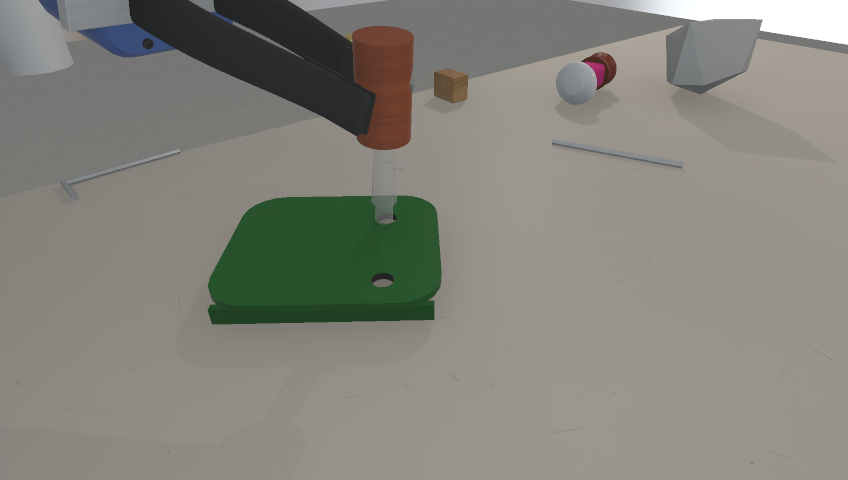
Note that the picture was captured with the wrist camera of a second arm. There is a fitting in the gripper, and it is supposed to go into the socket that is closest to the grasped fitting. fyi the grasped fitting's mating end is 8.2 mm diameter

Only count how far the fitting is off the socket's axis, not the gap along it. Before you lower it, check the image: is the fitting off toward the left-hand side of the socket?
Yes
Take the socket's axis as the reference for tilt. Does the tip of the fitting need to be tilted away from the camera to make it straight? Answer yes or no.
no
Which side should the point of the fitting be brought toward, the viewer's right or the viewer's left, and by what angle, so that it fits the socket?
The viewer's right, 2°
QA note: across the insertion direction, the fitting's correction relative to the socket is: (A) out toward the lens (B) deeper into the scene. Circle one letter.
B
